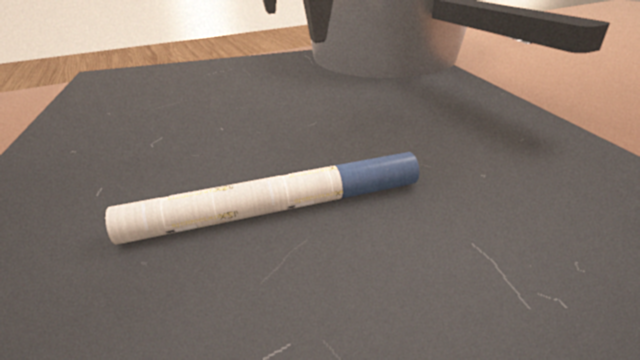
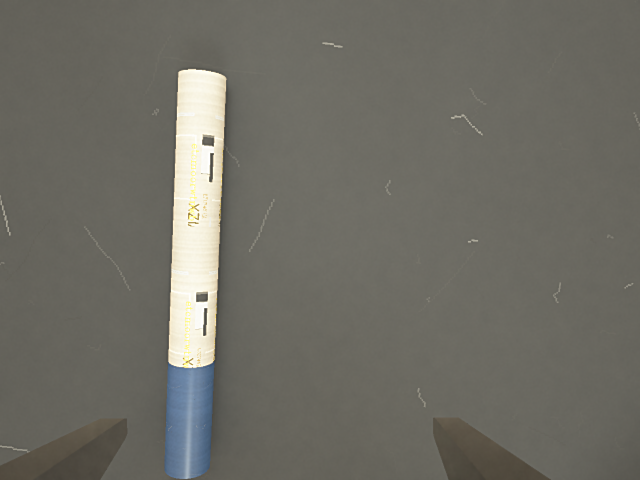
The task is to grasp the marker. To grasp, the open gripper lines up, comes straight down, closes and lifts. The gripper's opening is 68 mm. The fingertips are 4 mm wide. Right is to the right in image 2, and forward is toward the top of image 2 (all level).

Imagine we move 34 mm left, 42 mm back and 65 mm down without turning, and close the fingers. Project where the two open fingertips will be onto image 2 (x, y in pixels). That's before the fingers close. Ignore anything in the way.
(111, 455) and (297, 454)

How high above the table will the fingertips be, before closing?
9 mm

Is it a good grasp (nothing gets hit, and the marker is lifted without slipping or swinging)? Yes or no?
Yes

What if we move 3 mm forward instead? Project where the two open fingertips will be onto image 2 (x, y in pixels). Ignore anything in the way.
(126, 413) and (433, 412)

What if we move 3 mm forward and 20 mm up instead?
(81, 462) and (458, 462)

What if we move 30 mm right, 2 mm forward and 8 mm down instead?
(267, 403) and (553, 402)

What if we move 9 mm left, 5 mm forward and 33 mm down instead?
(141, 355) and (376, 354)

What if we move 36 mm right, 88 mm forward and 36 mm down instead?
(296, 64) and (538, 62)
